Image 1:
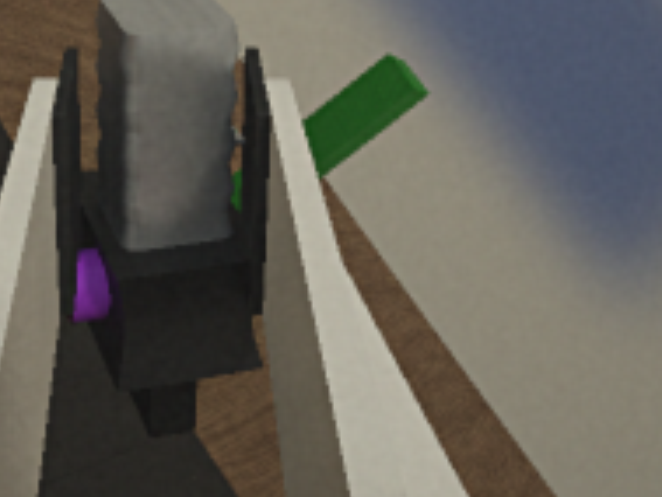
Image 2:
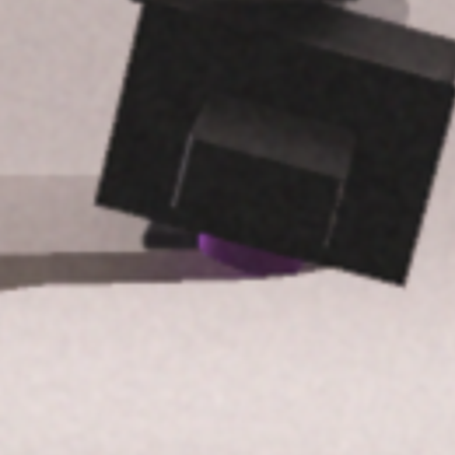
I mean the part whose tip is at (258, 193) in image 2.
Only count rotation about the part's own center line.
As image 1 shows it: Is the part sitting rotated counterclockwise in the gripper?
Yes

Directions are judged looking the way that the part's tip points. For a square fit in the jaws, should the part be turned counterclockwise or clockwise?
Clockwise
